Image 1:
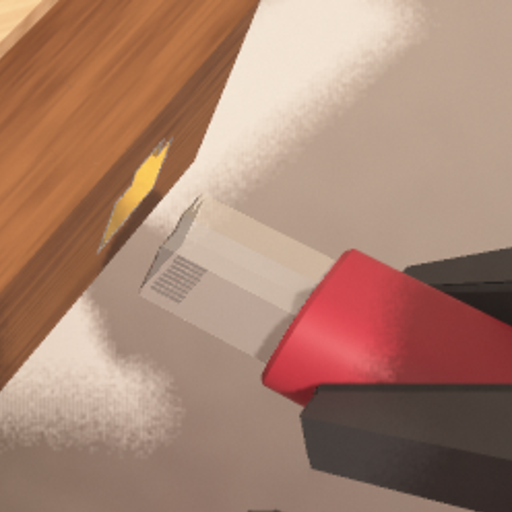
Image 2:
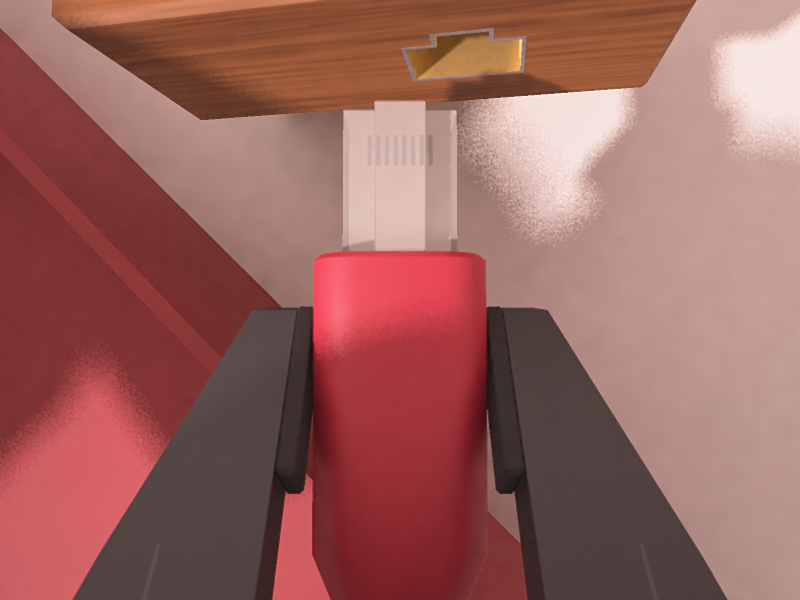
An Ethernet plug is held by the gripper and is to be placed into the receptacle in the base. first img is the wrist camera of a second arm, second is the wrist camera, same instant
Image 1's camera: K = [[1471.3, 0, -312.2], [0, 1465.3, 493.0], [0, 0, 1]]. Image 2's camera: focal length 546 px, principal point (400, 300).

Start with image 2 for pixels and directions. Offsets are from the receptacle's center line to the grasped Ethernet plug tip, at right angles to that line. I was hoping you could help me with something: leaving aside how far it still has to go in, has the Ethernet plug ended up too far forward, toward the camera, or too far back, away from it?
forward
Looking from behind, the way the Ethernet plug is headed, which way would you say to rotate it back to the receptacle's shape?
Counterclockwise.
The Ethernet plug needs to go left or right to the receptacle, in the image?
Right
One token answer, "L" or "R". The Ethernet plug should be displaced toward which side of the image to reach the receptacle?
R
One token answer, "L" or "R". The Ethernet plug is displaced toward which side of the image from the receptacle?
L
